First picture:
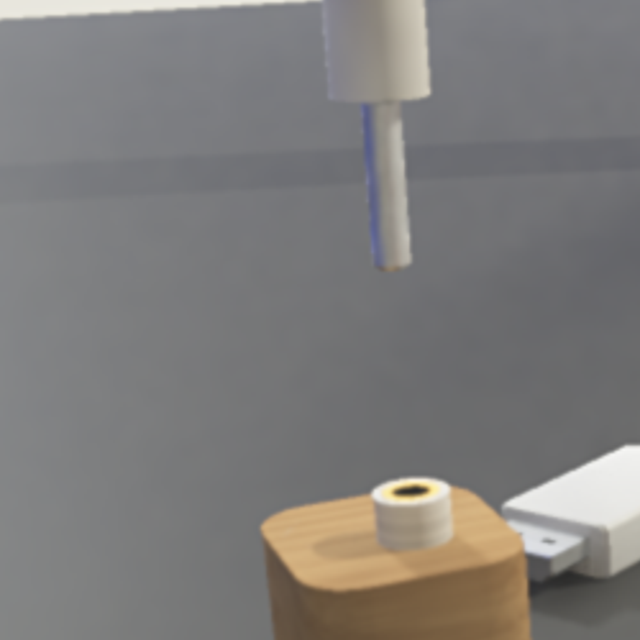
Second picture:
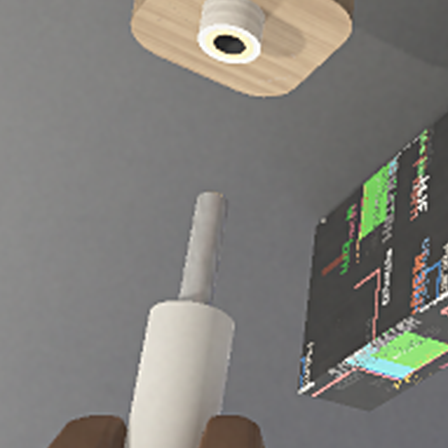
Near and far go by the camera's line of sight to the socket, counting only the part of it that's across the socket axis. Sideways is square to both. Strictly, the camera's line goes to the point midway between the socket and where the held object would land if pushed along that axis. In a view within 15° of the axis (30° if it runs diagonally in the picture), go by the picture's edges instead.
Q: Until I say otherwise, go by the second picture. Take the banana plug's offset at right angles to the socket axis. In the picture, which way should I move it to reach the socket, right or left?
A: left
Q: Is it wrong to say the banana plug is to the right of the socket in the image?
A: No
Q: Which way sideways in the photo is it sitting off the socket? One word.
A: right
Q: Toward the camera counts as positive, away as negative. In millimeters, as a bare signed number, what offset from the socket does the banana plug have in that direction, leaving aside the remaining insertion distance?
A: 1.3
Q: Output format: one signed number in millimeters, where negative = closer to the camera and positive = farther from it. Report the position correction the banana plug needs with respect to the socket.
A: 1.3
